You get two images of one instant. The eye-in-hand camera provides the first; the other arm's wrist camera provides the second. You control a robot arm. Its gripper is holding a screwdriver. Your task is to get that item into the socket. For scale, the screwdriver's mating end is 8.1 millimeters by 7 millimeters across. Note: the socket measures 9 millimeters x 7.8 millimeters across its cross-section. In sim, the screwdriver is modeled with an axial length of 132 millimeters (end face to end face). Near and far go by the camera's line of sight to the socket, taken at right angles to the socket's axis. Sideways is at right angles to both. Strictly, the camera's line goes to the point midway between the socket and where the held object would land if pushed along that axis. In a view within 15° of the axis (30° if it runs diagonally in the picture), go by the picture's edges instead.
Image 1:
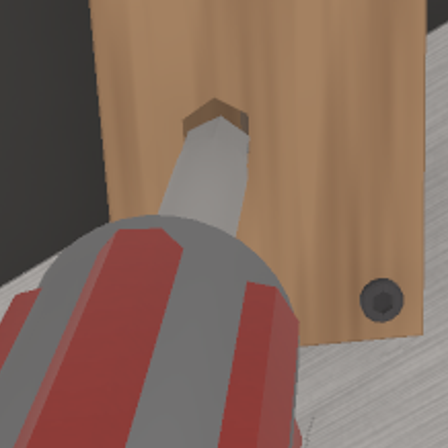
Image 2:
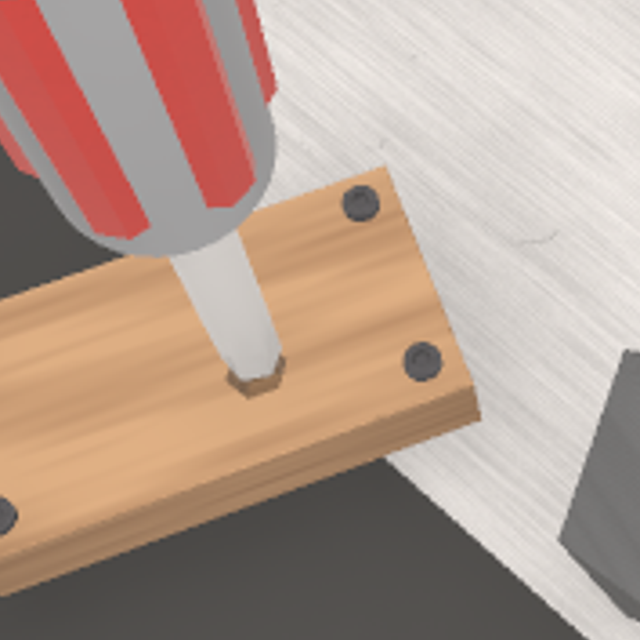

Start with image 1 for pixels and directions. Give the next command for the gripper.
Swing the screwdriver's tail end 9° right and 3° up in the image, pivoting on its tip. Twist it 8° counterclockwise, as seen from its tail end. Move the screwdriver 1 mm up in the image. Then slide it straight in.
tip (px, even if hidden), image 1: (217, 150)
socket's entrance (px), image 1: (216, 136)
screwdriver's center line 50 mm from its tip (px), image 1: (173, 305)
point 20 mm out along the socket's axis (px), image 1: (232, 177)
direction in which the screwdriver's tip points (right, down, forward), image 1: [0.11, -0.52, 0.85]
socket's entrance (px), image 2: (256, 370)
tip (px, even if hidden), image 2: (252, 354)
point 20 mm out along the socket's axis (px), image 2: (219, 297)
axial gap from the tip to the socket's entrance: 5 mm
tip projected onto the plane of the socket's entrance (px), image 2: (260, 370)
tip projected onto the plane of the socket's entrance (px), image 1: (214, 141)
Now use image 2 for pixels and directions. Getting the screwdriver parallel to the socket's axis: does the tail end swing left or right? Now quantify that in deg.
left, 1°
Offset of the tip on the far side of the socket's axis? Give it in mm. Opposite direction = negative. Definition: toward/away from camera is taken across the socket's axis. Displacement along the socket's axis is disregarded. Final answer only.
0
